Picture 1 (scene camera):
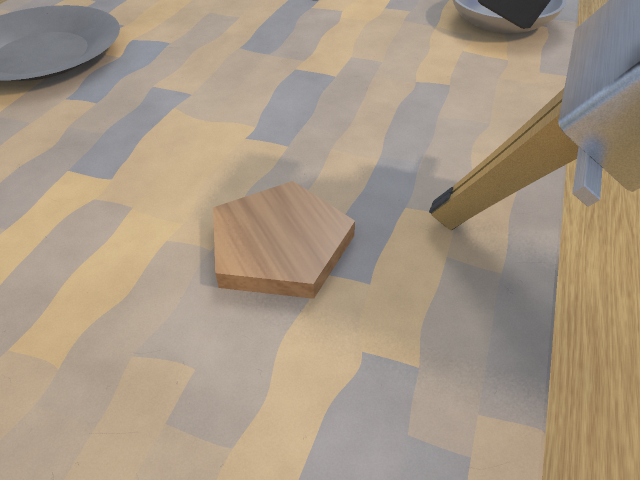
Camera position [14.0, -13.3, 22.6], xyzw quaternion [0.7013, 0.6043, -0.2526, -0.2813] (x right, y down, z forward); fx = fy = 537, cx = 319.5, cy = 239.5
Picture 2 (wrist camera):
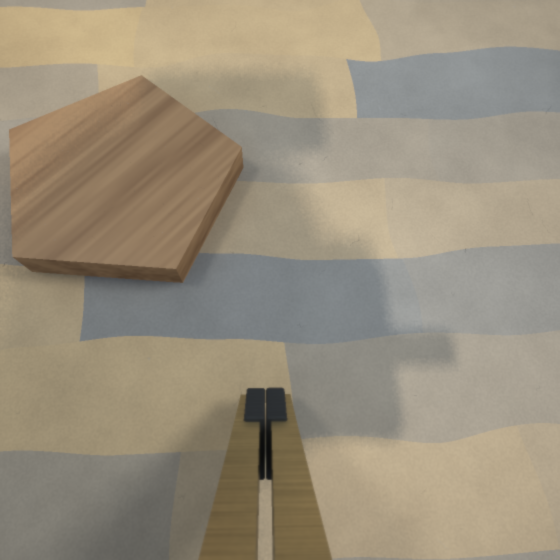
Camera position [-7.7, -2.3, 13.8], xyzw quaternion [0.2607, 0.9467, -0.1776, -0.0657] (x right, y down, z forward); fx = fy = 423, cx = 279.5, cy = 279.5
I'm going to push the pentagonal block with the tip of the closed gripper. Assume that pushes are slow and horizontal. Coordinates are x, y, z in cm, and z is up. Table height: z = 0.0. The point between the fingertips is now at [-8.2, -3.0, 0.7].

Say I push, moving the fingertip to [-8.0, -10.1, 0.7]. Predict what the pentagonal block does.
It slides along with almost no turn.

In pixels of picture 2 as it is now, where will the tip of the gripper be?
[157, 235]

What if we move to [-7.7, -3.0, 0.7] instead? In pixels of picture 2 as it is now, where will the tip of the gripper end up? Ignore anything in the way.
[250, 425]
